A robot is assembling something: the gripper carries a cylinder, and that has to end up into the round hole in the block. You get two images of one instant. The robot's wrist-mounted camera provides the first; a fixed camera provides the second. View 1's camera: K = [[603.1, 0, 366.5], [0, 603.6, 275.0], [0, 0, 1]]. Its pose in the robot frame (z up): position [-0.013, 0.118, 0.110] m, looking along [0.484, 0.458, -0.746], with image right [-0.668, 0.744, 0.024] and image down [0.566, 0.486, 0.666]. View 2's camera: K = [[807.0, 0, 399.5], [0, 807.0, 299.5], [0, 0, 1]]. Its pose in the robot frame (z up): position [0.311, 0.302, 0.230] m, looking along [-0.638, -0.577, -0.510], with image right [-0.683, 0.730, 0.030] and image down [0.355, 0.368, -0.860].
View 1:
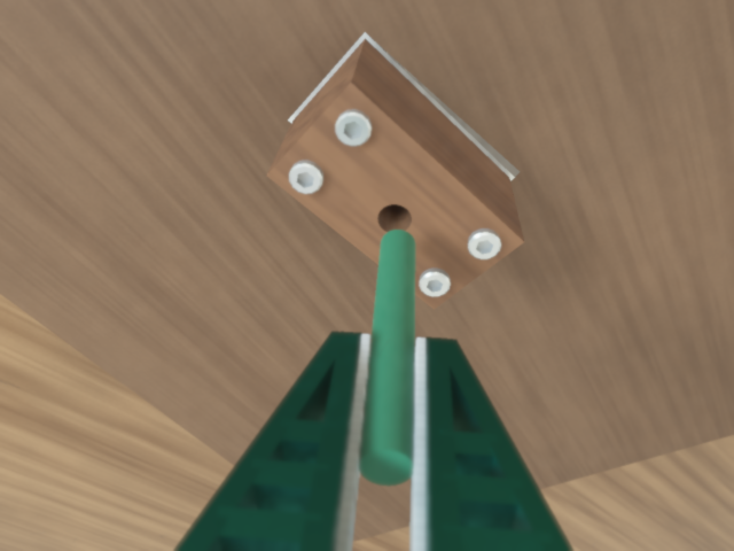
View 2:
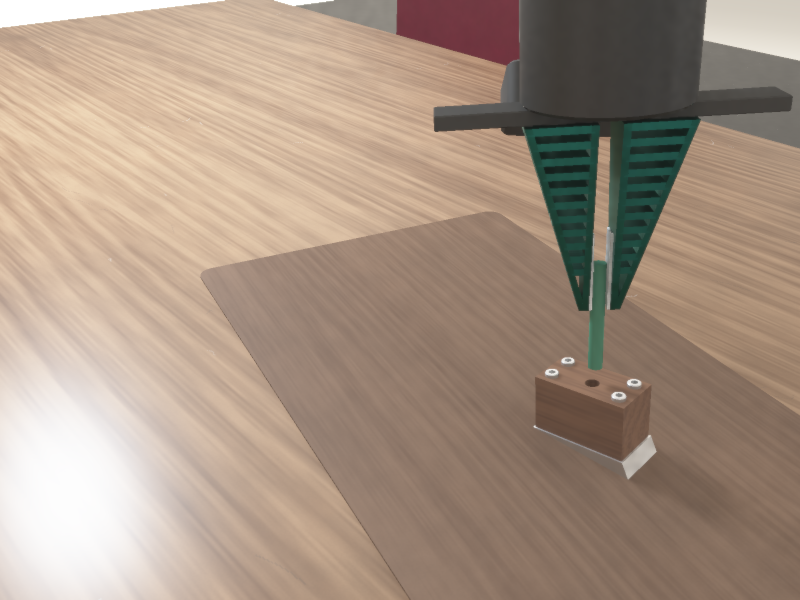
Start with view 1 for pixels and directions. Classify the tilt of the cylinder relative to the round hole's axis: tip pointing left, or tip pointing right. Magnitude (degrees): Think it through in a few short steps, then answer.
Tip at (398, 244)
30 mm back along its center line: (392, 355)
If it were straight, that would be at (388, 360)
The difference has a component of 2.9 px right
At about 7.05 px/mm, that's 2.9 / 7.05 = 0.4 mm
Its rear end leans asin(0.4 / 30) = 1° that way, so its tip points left
Answer: Left, 1°
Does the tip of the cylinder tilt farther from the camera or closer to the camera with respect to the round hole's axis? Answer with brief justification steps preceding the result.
If it were straight, the cylinder would be seen about 33° from end-on
It's seen about 31° from end-on
Its rear end leans 33 - 31 = 2° closer to the camera, so its tip points farther from the camera
Answer: Farther
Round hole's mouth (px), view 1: (394, 219)
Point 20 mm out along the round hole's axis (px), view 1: (388, 280)
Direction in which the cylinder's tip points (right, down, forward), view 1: [0.07, -0.56, 0.82]
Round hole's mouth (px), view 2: (592, 383)
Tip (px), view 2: (595, 366)
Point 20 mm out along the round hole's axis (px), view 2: (593, 343)
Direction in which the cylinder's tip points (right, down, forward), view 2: [0.06, 0.92, 0.39]
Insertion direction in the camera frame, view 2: [0.08, 0.90, 0.42]
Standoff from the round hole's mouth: 8.5 mm
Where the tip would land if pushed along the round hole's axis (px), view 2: (594, 383)
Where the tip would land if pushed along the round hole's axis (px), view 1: (399, 220)
